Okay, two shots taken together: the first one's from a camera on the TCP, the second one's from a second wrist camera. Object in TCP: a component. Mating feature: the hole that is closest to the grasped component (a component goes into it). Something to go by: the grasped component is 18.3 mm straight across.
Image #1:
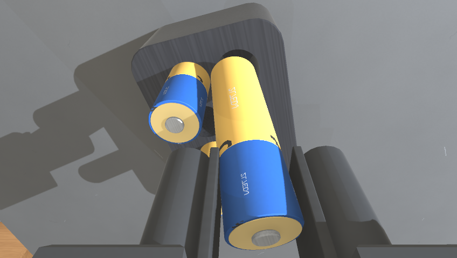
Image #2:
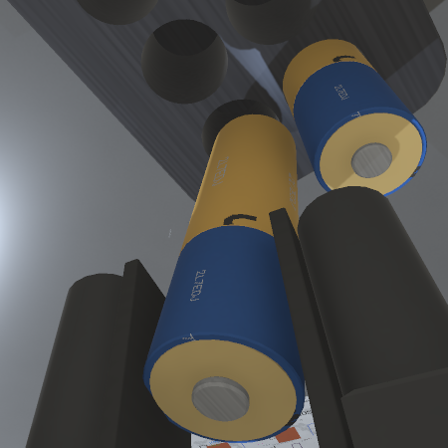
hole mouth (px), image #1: (238, 71)
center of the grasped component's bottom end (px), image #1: (233, 76)
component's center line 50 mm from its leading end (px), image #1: (253, 179)
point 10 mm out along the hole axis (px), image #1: (238, 80)
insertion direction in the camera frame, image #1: [0.02, -0.59, 0.81]
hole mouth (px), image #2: (241, 136)
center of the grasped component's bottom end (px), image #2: (254, 152)
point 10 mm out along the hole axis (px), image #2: (245, 157)
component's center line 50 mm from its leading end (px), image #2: (233, 303)
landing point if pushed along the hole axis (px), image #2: (250, 135)
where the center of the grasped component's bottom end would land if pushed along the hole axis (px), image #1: (233, 69)

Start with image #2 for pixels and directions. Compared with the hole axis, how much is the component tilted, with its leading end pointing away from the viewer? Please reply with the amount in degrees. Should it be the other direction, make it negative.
7

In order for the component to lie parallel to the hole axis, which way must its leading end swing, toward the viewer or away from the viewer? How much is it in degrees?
toward, 7°

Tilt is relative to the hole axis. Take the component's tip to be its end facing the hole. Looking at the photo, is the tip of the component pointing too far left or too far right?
It's pointing too far right.

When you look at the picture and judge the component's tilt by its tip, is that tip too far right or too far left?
The tip is too far right.

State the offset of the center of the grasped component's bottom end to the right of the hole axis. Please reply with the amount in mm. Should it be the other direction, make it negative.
2
